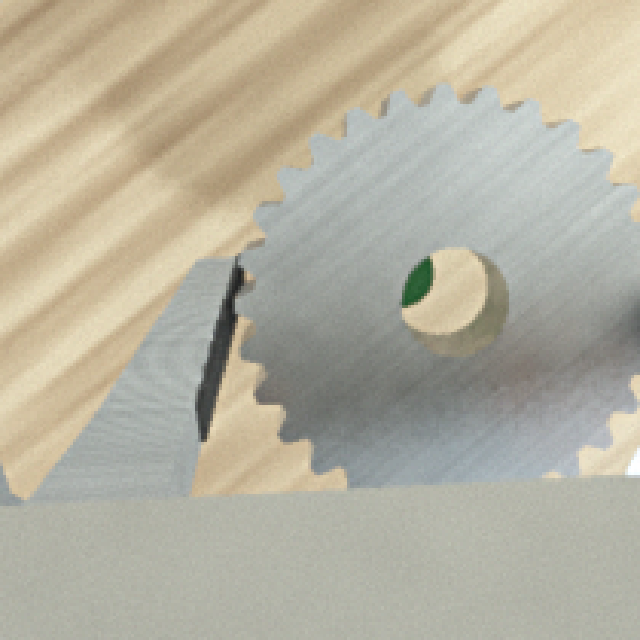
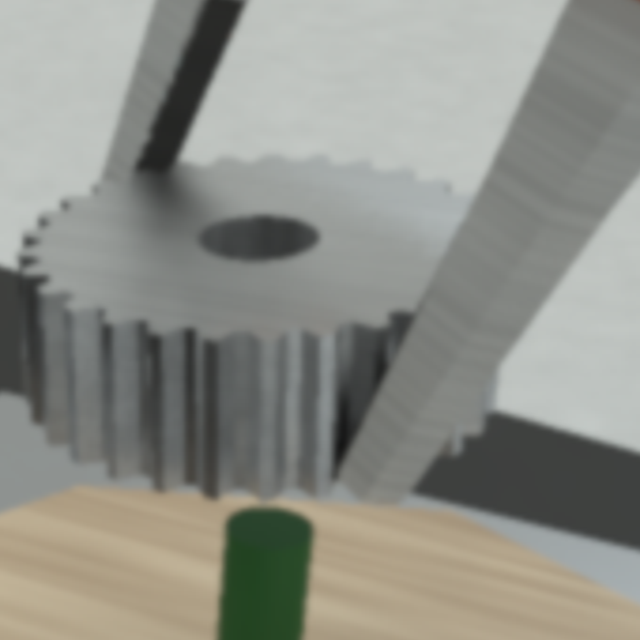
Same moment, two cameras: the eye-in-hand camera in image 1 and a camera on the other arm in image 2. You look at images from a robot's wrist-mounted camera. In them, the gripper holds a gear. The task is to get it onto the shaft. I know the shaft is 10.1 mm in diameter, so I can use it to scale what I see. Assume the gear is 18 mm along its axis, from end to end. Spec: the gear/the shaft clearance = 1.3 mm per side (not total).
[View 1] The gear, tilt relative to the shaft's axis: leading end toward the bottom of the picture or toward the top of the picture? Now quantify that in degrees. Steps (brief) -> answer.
Leading end at (439, 286)
10 mm back along its center line: (448, 295)
If it were straight, that would be at (447, 300)
The difference has a component of 5.7 px toward the top of the picture
At about 7.96 px/mm, that's 5.7 / 7.96 = 0.7 mm
Its back end leans asin(0.7 / 10) = 4° that way, so its leading end points toward the bottom of the picture
Final answer: 4 deg down
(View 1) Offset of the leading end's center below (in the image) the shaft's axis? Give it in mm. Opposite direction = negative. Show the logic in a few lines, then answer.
Leading end at (439, 286), shaft at (399, 274)
Gap along the axis ≈ 15.9 mm
Pushed straight on, it lands at (427, 267)
Its miss has a component of 6.3 px toward the top of the picture
Scale that way ≈ 6.77 px/mm
Offset = 6.3 / 6.77 = 0.9 mm
Final answer: -0.9
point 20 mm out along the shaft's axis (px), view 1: (411, 299)
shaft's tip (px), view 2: (269, 527)
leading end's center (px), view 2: (256, 387)
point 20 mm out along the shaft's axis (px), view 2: (284, 366)
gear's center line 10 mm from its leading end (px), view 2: (257, 304)
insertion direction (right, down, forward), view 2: [0.02, 0.85, 0.52]
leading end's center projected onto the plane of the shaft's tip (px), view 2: (245, 512)
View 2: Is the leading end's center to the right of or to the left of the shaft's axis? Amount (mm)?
2.8 mm left
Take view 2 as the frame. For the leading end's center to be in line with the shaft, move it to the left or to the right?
right
